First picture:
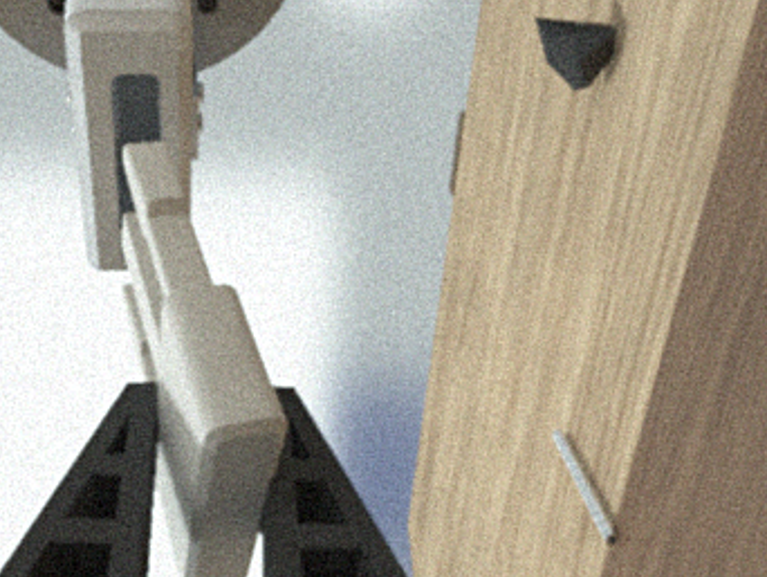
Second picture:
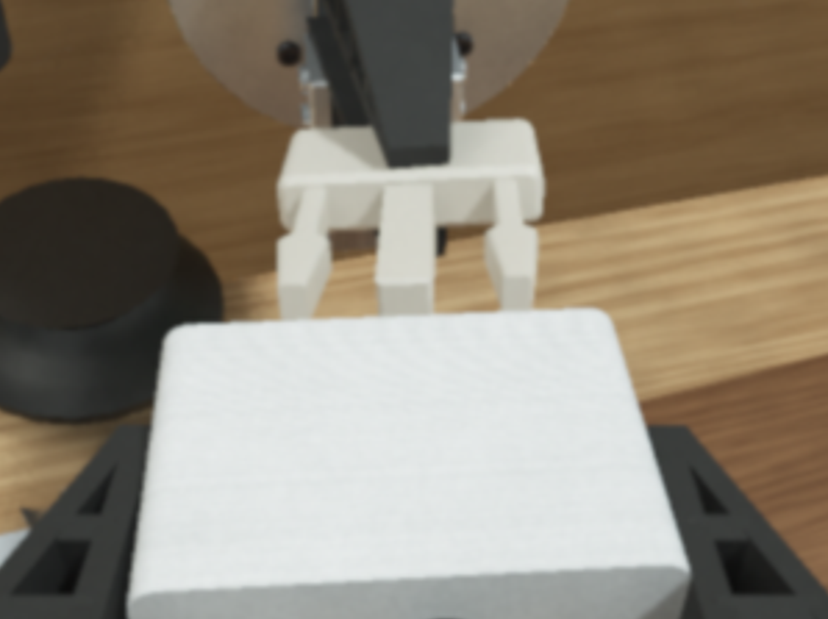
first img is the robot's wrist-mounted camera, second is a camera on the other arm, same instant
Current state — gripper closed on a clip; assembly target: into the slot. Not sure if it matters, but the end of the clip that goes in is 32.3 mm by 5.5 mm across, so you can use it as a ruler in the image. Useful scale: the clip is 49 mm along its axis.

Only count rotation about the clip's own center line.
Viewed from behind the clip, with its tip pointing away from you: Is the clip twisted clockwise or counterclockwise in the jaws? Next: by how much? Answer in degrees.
4° clockwise

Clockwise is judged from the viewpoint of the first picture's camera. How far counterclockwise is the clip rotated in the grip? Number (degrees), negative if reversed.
-4

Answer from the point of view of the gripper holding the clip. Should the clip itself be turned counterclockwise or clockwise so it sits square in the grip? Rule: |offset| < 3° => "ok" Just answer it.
Counterclockwise

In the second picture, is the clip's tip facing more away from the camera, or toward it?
Toward
